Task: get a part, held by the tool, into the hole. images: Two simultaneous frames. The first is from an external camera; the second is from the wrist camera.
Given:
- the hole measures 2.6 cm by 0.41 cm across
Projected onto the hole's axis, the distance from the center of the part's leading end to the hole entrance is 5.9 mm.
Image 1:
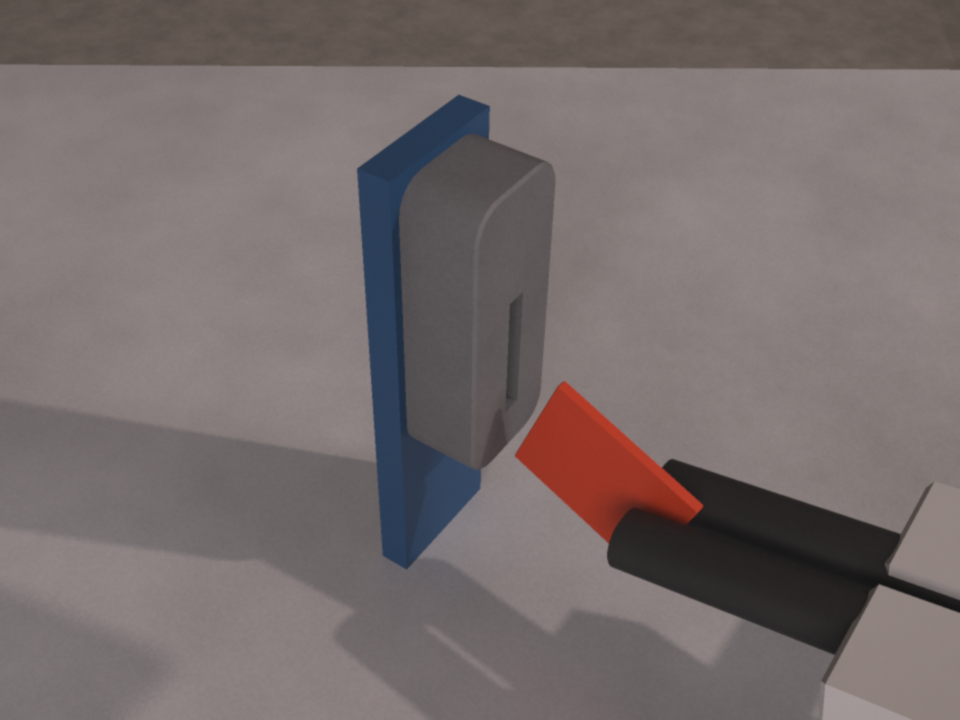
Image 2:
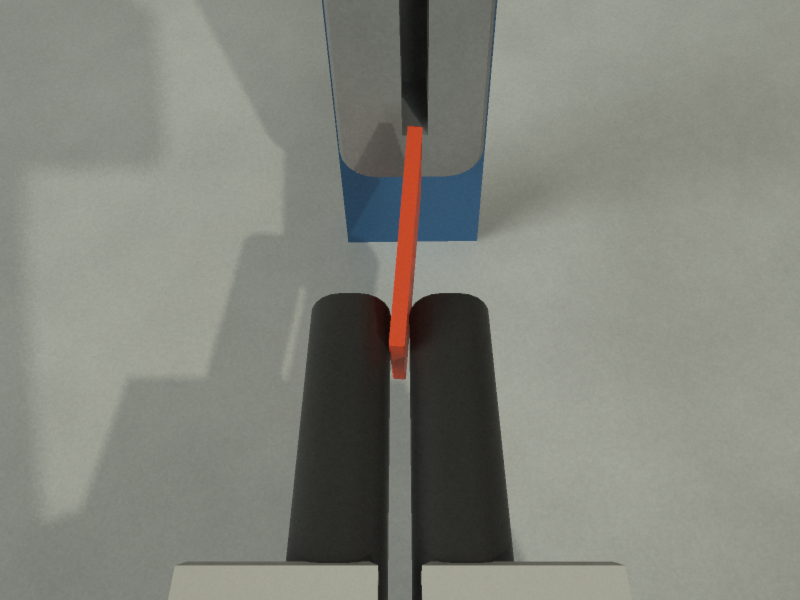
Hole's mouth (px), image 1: (513, 354)
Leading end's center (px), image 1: (538, 419)
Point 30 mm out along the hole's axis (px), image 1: (665, 424)
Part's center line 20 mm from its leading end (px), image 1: (620, 494)
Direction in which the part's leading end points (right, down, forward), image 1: [-0.72, -0.66, 0.21]
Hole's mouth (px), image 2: (414, 70)
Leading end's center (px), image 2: (415, 161)
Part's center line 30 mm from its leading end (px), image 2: (399, 350)
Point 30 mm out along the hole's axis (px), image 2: (416, 228)
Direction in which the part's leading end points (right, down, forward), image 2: [0.08, -0.96, 0.27]
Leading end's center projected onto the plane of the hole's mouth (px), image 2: (414, 135)
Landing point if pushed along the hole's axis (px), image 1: (511, 406)
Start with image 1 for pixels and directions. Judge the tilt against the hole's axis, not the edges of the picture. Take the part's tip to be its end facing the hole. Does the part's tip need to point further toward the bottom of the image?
Yes
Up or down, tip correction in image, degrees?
Down 17°
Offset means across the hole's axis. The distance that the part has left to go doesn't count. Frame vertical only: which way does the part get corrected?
Toward the top
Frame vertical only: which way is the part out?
Toward the bottom
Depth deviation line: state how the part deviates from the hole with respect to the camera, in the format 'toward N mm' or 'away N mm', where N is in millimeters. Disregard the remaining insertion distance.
away 9.6 mm
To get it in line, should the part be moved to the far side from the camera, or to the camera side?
To the camera side, 9.6 mm.
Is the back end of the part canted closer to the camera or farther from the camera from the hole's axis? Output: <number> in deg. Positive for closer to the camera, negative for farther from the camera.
-11
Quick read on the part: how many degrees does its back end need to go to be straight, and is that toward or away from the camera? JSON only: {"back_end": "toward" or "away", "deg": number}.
{"back_end": "toward", "deg": 11}
